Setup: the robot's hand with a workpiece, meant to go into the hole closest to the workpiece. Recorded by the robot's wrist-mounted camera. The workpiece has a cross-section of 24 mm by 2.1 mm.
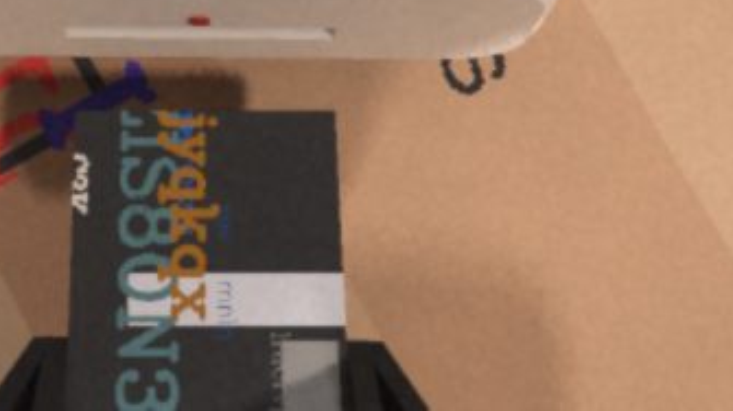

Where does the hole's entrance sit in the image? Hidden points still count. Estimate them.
[199, 33]
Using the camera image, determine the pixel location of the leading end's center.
[205, 113]
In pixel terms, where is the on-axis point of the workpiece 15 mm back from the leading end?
[206, 274]
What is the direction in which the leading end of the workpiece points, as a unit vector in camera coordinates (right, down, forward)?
[0.01, -0.86, 0.51]
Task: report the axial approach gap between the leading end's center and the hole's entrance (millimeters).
7.5 mm
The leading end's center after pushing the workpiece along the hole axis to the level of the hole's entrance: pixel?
[205, 35]
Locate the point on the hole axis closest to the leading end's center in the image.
[199, 111]
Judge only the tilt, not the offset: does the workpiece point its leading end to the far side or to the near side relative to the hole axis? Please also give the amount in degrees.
Far side, 7.5°
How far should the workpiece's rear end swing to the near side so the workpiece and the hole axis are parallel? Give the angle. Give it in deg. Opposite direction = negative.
-7.5
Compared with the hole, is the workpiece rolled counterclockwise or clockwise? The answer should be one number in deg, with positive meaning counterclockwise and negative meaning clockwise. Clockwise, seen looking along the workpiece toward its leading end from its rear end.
0.0
